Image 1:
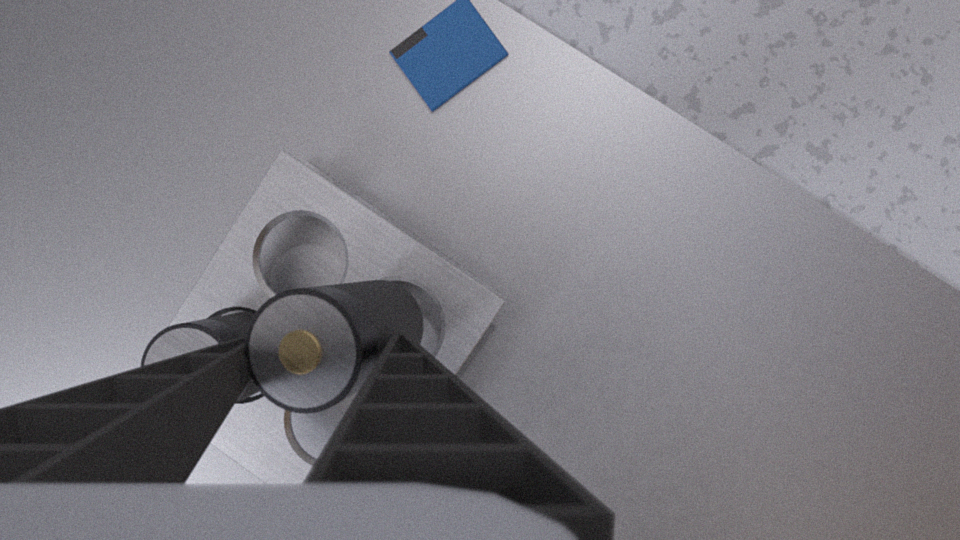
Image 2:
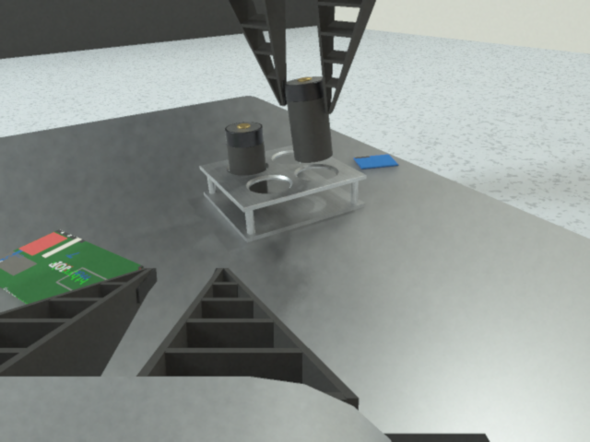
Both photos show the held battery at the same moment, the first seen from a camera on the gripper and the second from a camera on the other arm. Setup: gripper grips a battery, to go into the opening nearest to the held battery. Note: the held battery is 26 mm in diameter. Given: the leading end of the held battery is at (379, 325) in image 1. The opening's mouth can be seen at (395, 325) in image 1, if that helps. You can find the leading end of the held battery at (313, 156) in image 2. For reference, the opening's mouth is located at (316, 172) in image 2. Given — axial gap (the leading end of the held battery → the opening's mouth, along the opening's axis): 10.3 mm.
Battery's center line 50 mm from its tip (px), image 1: (301, 351)
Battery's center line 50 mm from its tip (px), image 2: (304, 80)
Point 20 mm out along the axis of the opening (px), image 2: (315, 143)
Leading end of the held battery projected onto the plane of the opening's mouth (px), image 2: (313, 170)
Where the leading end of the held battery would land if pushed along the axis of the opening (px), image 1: (387, 321)

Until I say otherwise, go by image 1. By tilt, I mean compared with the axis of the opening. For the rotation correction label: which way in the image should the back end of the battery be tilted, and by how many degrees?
Right, 5°

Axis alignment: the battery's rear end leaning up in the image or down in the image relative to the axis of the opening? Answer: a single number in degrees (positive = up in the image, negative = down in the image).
0

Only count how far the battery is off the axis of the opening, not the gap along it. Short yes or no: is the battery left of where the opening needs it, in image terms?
Yes

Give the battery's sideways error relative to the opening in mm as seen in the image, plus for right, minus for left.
-2.5 mm

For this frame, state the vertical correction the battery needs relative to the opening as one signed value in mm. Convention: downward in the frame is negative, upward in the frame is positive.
-1.3 mm

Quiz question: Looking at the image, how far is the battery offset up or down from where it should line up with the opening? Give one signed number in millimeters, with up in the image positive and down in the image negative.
+1.3 mm
